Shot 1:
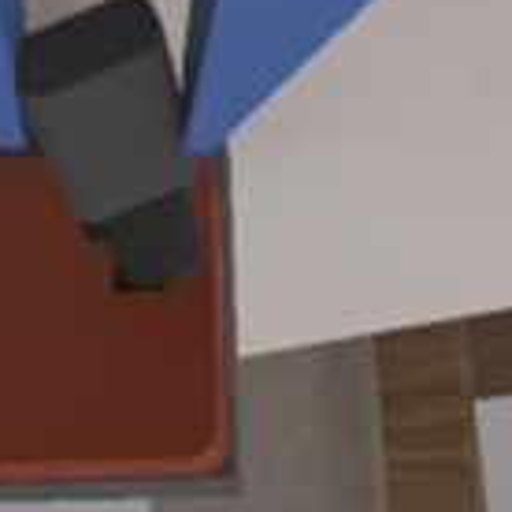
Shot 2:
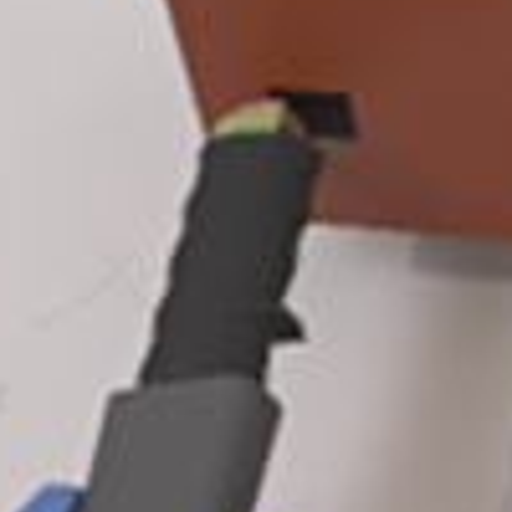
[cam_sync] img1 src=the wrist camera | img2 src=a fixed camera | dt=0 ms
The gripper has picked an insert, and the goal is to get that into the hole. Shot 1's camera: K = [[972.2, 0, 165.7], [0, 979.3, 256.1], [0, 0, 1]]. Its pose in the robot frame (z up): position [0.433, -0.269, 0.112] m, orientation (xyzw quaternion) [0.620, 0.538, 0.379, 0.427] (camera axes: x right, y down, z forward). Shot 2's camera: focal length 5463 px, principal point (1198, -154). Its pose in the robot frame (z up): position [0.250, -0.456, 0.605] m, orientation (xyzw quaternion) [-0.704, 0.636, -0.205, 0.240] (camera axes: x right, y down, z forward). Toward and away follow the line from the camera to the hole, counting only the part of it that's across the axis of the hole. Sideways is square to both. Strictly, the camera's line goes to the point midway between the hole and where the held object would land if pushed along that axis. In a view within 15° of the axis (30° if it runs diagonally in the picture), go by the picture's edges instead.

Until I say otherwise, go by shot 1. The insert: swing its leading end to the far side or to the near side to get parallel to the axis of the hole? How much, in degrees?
0°
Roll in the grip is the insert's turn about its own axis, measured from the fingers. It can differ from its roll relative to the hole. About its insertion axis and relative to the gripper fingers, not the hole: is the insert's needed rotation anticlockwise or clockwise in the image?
clockwise
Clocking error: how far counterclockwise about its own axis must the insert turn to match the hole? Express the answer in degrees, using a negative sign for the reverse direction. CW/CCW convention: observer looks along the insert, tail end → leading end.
-22
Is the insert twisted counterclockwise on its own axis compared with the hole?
yes
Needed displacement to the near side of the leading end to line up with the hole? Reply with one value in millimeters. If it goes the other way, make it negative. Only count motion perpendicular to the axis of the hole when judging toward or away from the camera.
-2
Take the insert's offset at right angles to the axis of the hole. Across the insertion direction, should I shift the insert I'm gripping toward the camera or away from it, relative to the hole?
I should shift it away from the camera.
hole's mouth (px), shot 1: (139, 266)
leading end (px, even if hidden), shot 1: (163, 264)
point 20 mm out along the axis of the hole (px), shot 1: (122, 229)
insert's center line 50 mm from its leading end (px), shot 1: (122, 152)
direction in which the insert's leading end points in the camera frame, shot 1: [0.12, 0.34, 0.93]
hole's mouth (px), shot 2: (312, 114)
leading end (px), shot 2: (273, 115)
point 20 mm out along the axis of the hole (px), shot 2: (279, 250)
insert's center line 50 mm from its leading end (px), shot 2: (179, 464)
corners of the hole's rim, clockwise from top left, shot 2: (266, 88), (347, 94), (358, 140), (279, 133)
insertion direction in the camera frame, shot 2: [0.11, -0.80, 0.59]
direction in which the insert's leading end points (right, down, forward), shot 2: [0.12, -0.79, 0.59]
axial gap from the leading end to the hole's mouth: 1 mm
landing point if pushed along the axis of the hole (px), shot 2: (274, 110)
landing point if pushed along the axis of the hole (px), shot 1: (163, 265)
